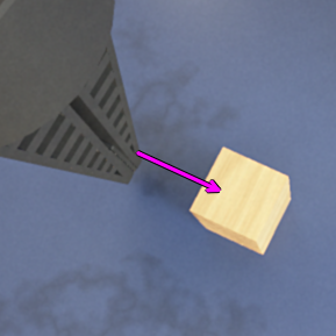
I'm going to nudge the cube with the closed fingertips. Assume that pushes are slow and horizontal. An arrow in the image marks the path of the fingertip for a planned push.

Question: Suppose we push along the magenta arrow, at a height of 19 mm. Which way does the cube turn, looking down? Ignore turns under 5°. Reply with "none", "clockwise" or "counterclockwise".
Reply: none
